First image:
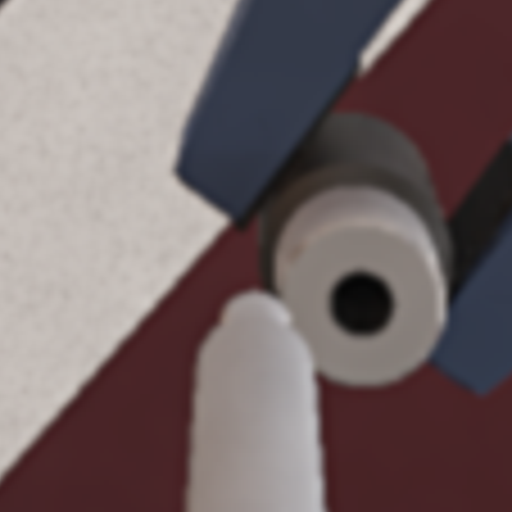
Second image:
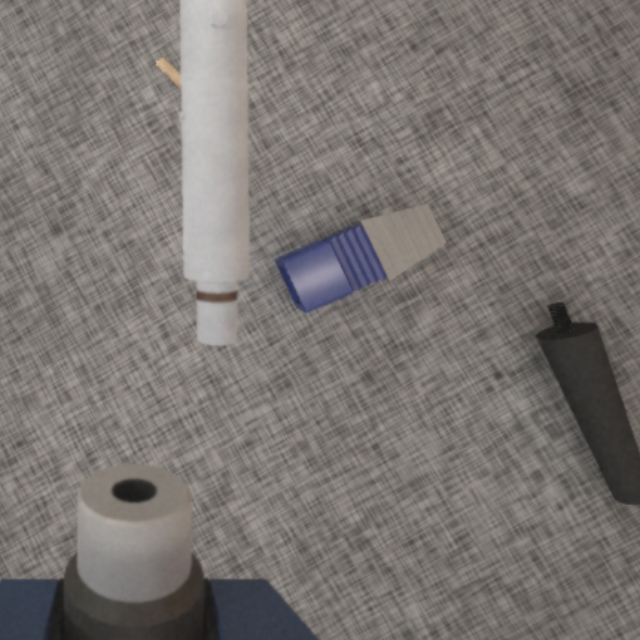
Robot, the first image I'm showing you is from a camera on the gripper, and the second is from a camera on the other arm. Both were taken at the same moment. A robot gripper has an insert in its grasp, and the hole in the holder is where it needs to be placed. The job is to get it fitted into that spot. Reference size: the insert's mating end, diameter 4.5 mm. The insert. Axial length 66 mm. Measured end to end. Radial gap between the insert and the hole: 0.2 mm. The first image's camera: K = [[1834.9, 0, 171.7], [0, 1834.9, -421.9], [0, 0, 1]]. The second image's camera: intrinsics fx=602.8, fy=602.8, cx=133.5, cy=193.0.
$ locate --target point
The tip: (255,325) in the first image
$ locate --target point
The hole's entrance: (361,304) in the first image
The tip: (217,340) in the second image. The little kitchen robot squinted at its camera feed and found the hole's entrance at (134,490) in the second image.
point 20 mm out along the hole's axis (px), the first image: (378,417)
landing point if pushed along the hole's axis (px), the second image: (216,486)
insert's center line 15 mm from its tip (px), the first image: (255,429)
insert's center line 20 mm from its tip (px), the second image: (215,162)

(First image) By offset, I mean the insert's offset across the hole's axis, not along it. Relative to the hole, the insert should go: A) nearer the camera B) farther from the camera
B

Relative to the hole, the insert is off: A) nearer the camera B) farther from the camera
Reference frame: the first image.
A
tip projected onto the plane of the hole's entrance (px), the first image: (255,240)
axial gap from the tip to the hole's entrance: 17 mm

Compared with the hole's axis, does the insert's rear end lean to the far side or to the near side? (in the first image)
far side
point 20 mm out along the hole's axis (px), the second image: (134,314)

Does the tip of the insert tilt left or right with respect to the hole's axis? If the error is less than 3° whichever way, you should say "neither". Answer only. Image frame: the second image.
neither
